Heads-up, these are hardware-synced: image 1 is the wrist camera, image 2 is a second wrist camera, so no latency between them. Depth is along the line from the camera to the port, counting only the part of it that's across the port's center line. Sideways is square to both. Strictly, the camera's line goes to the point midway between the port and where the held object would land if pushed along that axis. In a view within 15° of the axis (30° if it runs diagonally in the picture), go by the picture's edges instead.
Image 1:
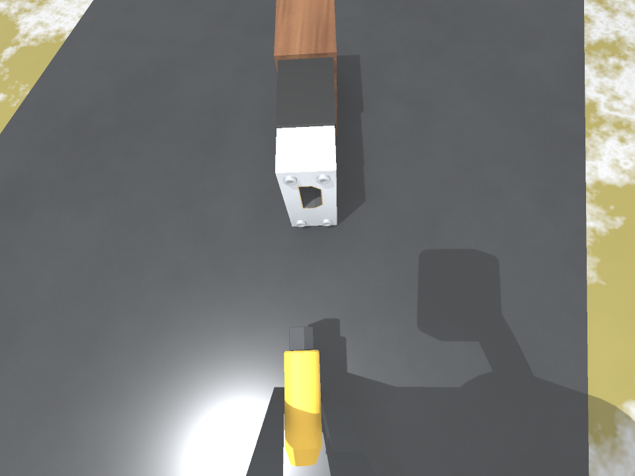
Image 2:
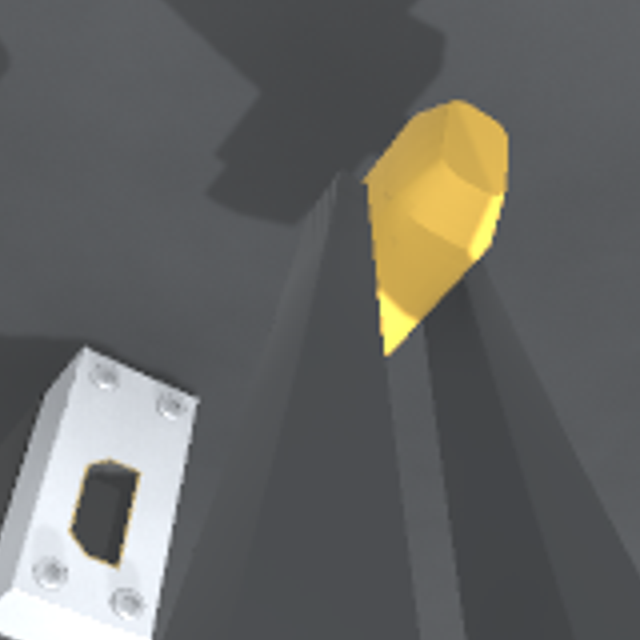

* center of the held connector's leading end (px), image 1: (300, 328)
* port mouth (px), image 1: (311, 197)
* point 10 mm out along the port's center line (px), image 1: (311, 217)
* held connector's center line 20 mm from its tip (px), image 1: (301, 380)
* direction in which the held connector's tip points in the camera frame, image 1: [-0.03, -0.95, 0.30]
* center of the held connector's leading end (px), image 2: (292, 359)
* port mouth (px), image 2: (104, 508)
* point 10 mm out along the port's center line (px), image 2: (125, 488)
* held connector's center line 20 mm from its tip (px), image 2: (364, 278)
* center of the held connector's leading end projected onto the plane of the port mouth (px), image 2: (132, 507)
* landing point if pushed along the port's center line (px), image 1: (301, 200)
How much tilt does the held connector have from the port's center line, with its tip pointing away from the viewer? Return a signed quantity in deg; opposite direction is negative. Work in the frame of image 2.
-3.2
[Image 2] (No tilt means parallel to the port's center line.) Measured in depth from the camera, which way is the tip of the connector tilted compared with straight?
Toward the camera
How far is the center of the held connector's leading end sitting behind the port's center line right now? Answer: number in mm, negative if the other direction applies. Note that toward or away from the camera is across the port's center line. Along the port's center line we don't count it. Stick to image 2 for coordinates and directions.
4.6
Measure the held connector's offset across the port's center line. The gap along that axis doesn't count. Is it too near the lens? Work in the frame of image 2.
No
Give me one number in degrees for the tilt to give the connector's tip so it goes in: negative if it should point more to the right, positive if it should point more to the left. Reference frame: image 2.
+2.8°
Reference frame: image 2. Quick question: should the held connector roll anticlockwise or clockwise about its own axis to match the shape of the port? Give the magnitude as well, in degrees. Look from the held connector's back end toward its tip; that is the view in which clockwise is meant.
anticlockwise, 8.0°
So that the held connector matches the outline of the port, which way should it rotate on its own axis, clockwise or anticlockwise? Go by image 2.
anticlockwise
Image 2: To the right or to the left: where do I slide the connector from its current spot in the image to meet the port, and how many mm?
To the left, 3.3 mm
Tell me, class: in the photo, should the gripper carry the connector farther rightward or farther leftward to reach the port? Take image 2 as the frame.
It should carry it farther leftward.
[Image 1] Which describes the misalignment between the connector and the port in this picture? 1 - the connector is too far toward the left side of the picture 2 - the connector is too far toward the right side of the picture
1
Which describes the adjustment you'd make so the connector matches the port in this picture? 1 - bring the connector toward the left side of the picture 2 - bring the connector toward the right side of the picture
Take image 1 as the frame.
2
